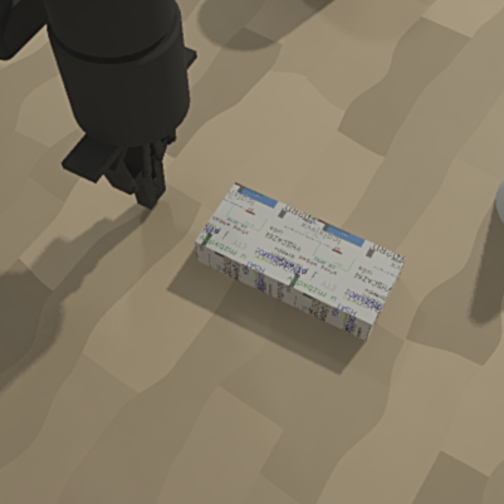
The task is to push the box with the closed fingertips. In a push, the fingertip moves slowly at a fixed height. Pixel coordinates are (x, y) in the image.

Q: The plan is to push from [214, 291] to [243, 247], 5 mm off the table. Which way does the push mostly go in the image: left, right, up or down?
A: up

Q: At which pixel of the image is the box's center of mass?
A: [299, 259]

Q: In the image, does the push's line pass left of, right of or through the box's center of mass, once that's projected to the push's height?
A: Left of it

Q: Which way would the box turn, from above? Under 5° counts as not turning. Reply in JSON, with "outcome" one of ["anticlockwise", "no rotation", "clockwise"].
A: {"outcome": "clockwise"}
